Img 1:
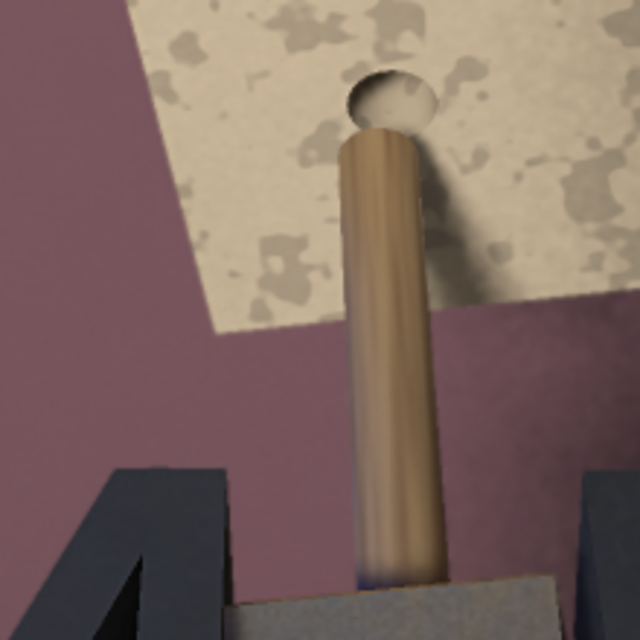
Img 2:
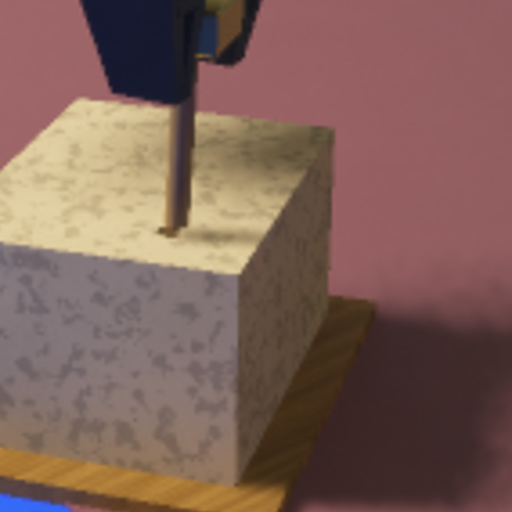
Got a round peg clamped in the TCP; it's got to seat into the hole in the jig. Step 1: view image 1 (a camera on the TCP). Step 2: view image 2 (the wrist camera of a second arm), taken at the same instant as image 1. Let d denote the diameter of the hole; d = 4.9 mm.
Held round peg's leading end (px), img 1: [377, 152]
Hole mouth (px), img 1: [392, 104]
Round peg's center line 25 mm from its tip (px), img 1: [400, 541]
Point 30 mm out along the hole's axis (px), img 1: [412, 554]
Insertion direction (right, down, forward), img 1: [0.06, -0.55, 0.83]
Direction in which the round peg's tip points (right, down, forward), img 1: [0.04, -0.59, 0.81]
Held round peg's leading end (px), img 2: [176, 224]
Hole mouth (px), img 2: [170, 231]
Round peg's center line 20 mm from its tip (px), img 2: [182, 112]
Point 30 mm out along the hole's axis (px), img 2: [170, 63]
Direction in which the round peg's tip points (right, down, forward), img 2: [-0.05, 0.88, 0.47]
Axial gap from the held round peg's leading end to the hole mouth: 0.002 m
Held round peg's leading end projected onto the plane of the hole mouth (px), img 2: [176, 235]
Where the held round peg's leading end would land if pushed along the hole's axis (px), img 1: [376, 126]
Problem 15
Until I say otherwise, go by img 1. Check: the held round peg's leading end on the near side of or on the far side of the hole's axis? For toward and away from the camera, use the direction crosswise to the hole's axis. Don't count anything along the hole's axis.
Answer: Far side
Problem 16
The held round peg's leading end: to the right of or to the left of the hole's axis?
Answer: Left
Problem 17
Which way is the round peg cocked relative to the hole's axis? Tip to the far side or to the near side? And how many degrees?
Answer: Near side, 2.7°
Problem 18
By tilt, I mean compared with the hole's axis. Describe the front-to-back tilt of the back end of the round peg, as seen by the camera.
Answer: Leaning away from the camera
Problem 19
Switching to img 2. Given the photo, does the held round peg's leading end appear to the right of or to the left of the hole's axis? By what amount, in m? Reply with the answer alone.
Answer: Right, 0.001 m
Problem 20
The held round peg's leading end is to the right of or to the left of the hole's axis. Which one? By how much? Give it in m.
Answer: Right, 0.001 m
